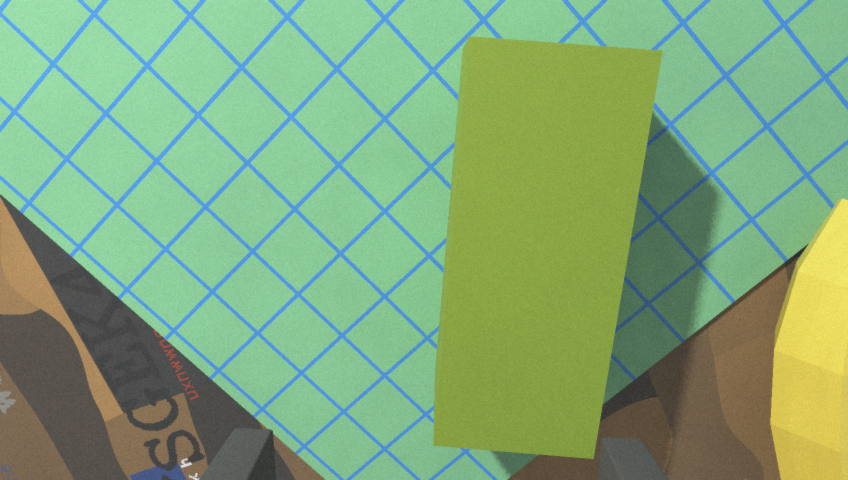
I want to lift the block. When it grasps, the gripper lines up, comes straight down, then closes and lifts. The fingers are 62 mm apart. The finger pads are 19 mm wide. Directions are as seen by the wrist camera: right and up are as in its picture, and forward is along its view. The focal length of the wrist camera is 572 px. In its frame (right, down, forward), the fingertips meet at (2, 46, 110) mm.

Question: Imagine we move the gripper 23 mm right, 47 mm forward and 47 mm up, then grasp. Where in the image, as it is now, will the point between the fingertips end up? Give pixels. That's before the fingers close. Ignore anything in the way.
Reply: (516, 235)

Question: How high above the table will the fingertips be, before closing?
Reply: 10 mm

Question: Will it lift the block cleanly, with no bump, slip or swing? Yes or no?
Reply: Yes
